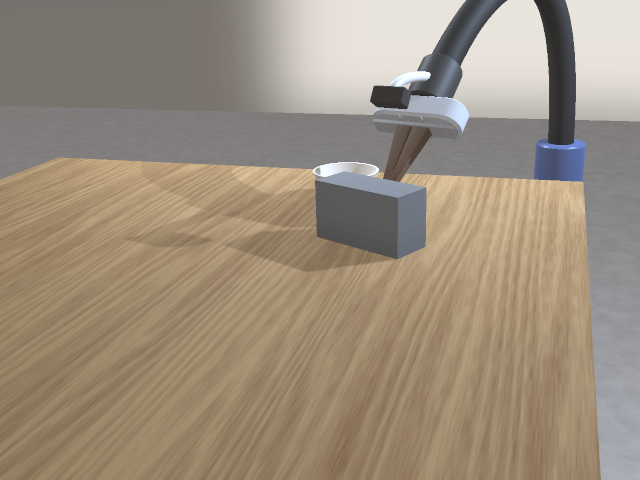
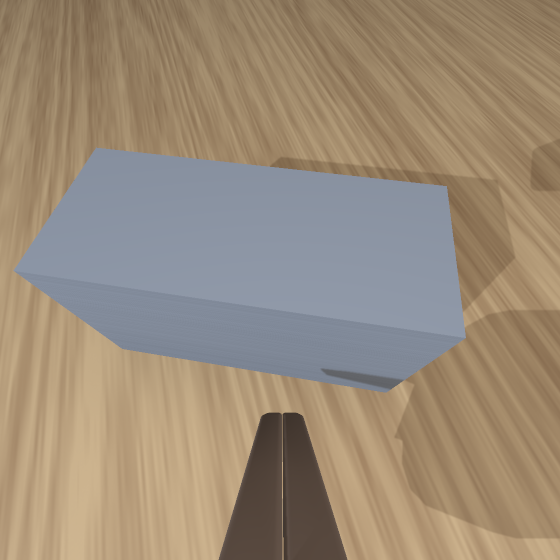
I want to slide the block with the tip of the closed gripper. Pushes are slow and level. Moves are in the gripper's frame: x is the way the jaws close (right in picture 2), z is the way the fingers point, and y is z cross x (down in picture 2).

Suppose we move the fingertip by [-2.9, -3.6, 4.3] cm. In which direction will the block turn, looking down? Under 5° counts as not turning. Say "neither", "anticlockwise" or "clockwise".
clockwise
